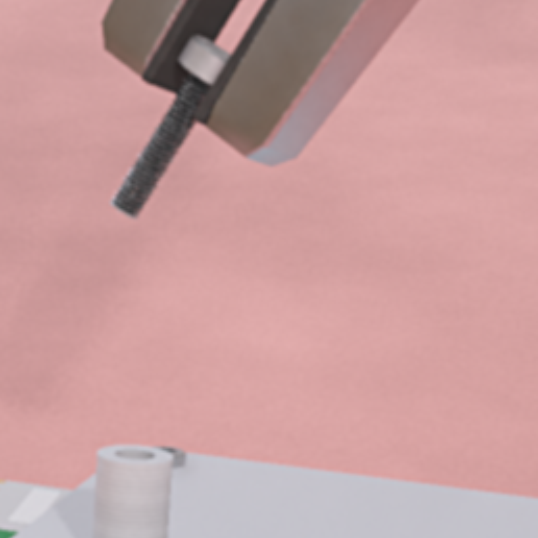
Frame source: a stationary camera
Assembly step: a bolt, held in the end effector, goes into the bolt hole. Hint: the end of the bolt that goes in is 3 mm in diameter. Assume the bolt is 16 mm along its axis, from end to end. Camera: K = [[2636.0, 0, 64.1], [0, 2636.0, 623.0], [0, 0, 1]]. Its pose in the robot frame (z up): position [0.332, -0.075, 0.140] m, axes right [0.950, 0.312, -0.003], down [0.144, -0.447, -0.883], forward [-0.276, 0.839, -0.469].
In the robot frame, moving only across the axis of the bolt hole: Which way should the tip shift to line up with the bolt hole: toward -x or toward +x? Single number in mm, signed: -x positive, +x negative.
-2
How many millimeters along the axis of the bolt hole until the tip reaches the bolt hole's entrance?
22 mm
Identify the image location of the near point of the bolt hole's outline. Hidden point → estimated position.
(134, 459)
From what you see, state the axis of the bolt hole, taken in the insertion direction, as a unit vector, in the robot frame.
[0.00, -0.18, -0.98]
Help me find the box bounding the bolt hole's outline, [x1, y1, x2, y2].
[115, 449, 155, 459]
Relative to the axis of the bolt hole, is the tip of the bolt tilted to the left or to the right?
left
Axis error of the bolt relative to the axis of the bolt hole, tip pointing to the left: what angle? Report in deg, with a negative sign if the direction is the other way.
28
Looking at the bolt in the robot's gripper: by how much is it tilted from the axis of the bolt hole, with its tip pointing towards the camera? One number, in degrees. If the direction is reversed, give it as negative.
-2
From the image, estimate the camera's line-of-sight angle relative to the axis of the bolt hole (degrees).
76
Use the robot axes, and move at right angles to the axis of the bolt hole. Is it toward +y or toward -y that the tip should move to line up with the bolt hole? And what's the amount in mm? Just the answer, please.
1 mm +y
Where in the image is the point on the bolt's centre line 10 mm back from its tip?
(182, 114)
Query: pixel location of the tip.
(123, 211)
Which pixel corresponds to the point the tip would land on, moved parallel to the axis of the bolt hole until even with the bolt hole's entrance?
(108, 453)
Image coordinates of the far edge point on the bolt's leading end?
(123, 207)
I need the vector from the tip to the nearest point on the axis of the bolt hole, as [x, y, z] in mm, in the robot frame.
[2.3, 0.7, -0.1]
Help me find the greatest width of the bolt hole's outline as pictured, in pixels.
40
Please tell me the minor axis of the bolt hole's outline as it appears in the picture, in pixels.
10
